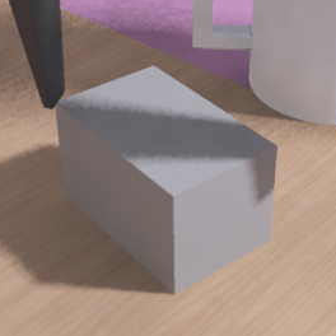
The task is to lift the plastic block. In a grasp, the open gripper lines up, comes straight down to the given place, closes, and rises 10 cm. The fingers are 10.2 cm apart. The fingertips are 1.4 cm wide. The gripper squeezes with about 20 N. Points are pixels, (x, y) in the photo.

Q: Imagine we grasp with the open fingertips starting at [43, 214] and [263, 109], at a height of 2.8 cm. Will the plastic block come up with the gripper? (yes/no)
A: yes
